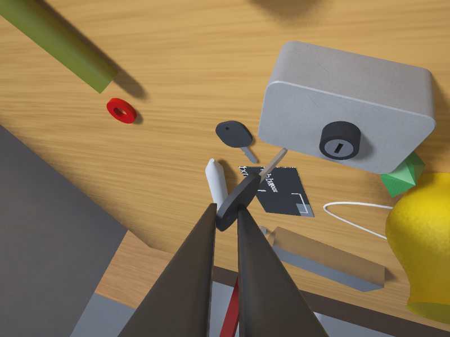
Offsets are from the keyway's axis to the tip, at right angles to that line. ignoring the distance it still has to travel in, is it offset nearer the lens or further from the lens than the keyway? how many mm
nearer the lens, 4.0 mm
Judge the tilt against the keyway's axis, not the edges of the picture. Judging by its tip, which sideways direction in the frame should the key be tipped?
Left
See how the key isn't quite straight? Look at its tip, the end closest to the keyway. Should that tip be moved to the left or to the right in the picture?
Left
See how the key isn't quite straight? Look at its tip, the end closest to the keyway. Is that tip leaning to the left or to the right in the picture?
Right
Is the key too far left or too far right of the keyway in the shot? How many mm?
Left, 24.1 mm
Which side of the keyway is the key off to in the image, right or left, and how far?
Left, 24.1 mm
